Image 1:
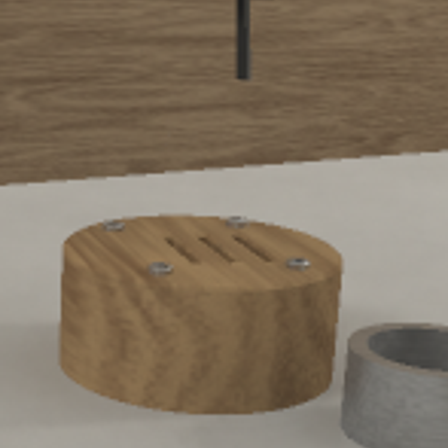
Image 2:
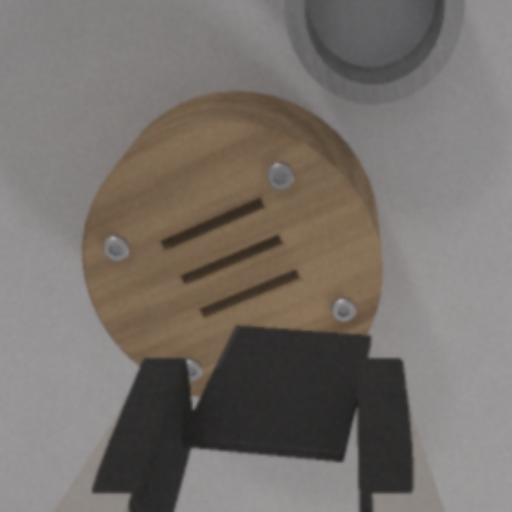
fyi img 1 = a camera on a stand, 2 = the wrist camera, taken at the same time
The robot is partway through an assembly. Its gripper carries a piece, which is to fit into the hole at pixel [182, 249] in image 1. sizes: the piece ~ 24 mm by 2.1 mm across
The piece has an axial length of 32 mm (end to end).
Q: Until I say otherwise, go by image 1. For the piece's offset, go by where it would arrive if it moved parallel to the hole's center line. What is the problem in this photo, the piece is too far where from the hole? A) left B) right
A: B
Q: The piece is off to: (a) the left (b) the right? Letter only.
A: b
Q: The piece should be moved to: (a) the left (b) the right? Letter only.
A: a
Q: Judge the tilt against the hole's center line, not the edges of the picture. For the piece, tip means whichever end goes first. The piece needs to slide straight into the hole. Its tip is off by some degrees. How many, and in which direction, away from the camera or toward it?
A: 9 degrees, toward the camera.
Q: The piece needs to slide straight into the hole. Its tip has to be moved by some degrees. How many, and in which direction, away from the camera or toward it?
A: 9 degrees, away from the camera.
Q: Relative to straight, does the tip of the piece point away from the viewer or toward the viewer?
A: toward
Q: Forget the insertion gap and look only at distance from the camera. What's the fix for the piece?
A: Move it away from the camera.
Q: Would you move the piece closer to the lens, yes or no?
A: No
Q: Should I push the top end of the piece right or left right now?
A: Right
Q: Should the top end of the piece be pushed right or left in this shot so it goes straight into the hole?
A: Right.
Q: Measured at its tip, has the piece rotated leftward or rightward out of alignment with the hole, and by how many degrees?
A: Rightward, 4°
